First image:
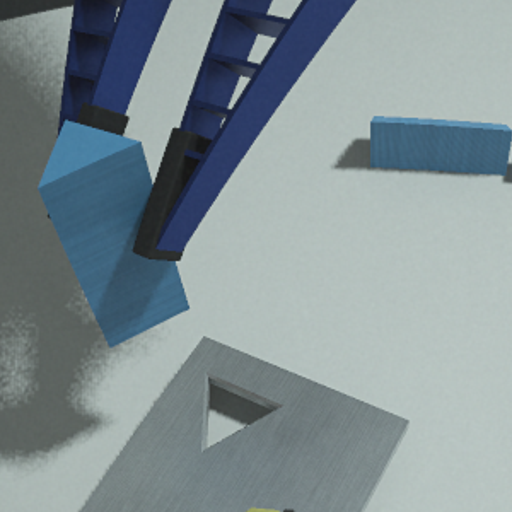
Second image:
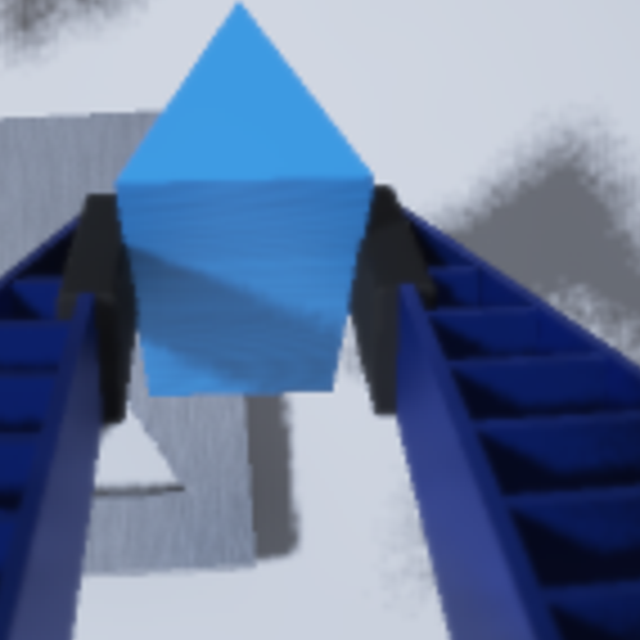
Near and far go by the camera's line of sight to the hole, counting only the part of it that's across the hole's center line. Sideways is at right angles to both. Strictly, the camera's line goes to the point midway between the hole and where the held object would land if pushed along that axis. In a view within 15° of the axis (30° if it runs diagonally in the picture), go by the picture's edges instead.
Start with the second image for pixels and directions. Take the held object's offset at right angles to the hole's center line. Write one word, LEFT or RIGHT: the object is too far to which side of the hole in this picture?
RIGHT

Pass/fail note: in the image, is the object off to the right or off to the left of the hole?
Off to the right
